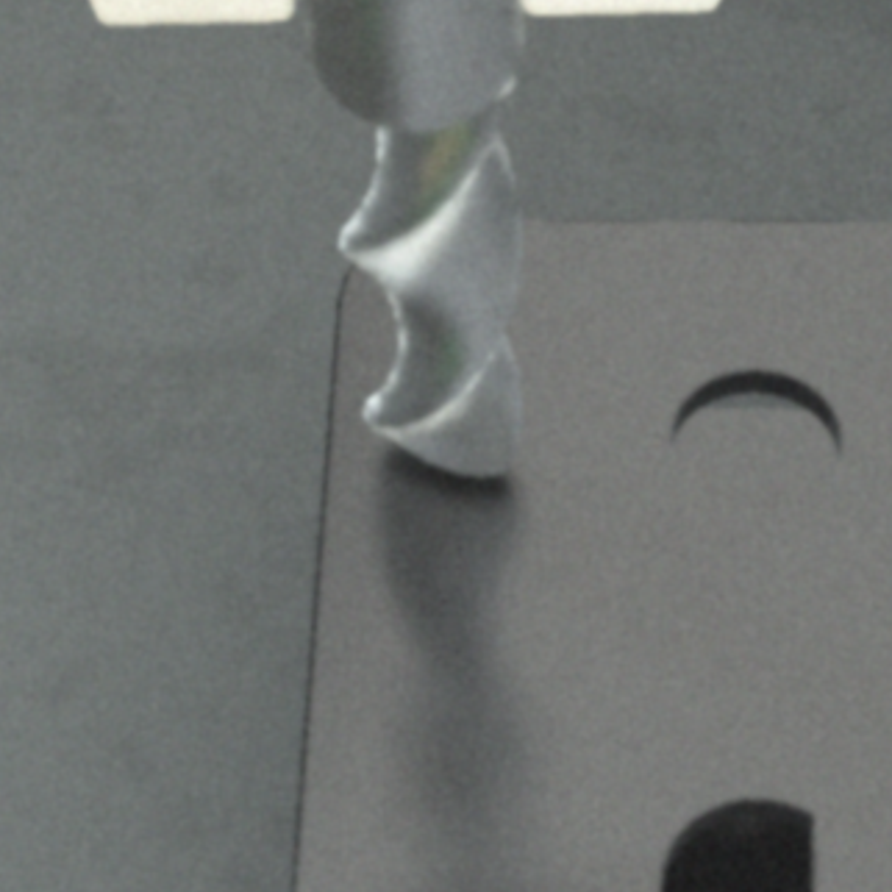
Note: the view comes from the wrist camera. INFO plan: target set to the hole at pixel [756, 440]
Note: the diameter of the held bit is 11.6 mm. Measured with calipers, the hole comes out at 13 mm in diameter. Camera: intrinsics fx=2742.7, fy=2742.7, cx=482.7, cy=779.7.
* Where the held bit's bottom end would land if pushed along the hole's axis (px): (446,453)
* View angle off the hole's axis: 34°
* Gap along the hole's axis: 2.7 mm
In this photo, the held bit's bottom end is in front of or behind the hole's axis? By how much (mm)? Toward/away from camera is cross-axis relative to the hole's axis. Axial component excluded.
In front, 1.0 mm
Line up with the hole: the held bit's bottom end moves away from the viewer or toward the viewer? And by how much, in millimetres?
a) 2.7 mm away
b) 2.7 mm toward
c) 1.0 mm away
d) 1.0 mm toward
c
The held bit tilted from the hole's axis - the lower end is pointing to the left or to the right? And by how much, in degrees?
Left, 2°
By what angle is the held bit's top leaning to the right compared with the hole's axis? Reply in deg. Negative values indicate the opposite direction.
2
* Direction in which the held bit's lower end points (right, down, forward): [0.01, 0.24, 0.97]
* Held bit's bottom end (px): (444,432)
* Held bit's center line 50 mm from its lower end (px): (422,115)
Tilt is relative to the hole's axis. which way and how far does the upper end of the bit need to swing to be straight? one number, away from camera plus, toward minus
+13°
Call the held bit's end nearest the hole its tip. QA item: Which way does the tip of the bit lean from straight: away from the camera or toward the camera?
The tip leans 13° away from the camera.
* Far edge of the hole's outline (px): (753,370)
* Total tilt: 13°
